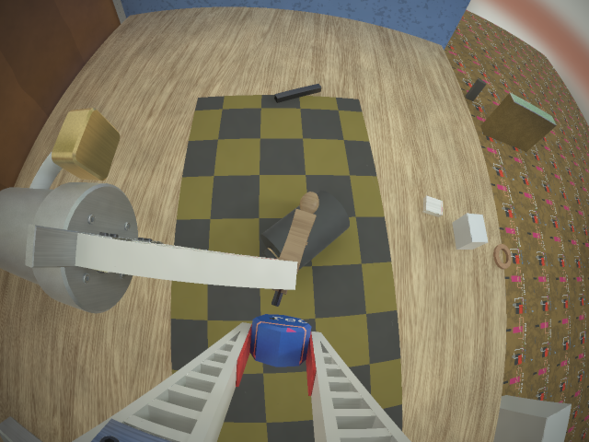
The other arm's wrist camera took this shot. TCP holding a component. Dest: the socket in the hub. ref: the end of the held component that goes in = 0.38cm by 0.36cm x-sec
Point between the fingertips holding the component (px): (296, 274)
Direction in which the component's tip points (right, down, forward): [-0.31, 0.88, -0.35]
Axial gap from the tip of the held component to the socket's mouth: 6.1 mm
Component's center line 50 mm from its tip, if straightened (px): (288, 195)
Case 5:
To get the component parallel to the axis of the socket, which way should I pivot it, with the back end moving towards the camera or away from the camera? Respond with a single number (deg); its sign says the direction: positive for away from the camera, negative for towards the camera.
-13
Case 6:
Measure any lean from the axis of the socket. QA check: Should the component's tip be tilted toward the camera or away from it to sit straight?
The tip should be tilted 13° away from the camera.
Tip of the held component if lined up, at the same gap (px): (274, 305)
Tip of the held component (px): (274, 305)
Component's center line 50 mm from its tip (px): (308, 207)
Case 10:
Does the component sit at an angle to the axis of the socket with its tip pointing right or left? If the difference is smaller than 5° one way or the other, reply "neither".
Left
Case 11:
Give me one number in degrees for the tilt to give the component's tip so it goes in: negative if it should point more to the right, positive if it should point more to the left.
-12°
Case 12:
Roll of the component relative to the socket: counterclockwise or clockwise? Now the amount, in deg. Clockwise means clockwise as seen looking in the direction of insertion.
Hard to tell from this view: somewhere between 21° clockwise and 34° counterclockwise. A closer look or another angle would help.
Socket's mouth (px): (272, 318)
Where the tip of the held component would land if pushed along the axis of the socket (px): (272, 318)
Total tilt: 18°
